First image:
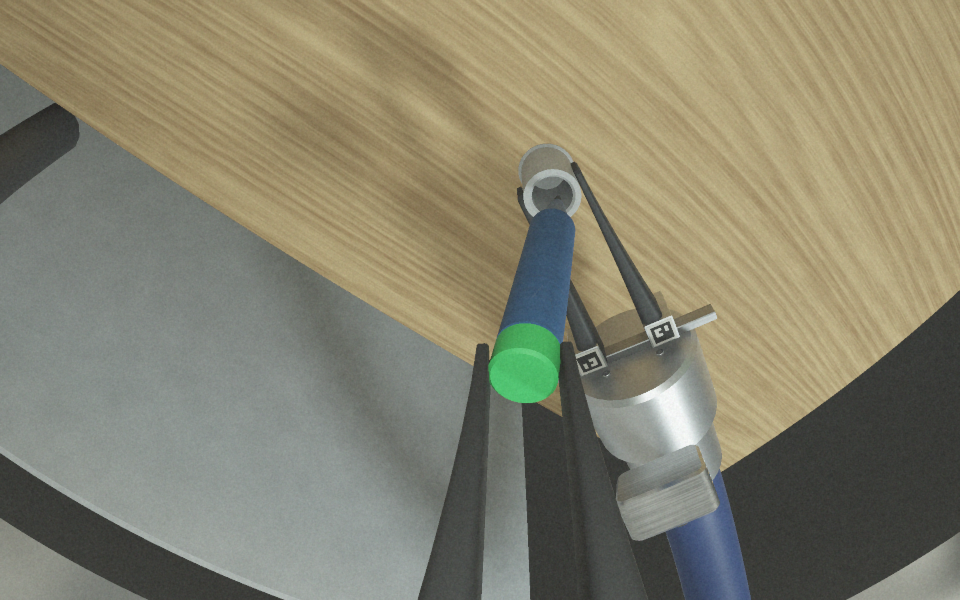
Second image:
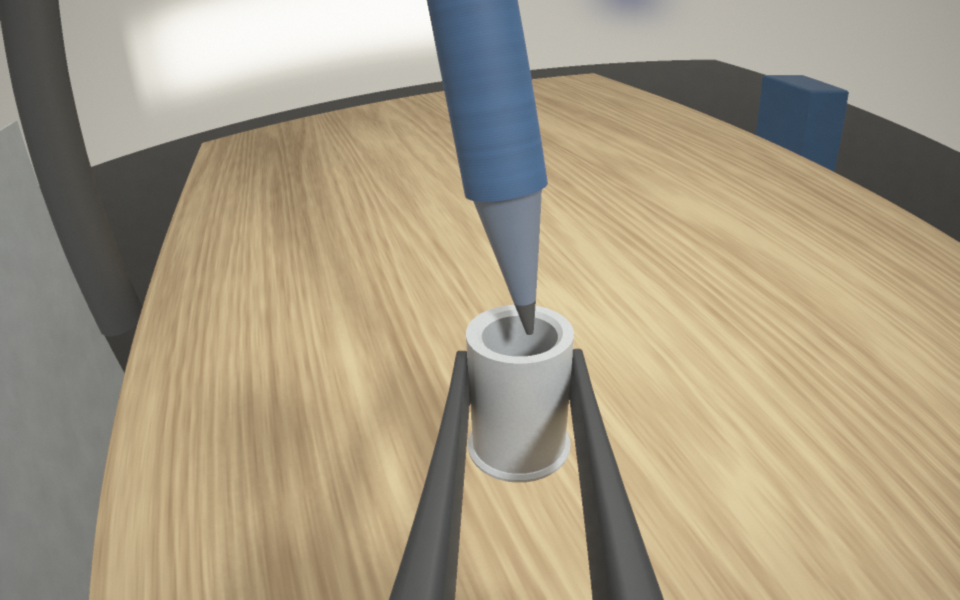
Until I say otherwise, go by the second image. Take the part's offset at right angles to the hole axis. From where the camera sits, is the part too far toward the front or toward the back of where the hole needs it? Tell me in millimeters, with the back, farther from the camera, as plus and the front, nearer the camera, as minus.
-1.2 mm
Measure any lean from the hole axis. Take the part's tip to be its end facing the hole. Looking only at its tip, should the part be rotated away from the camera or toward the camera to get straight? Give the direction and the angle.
Away from the camera, 3.5°
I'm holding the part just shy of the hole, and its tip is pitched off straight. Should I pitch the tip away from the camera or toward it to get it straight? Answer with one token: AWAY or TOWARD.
AWAY
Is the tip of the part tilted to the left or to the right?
The tip is tilted to the right.
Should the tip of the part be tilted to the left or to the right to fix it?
The tip should be tilted to the left.
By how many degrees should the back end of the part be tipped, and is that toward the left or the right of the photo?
8.3°, toward the right.
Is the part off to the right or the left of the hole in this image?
The right
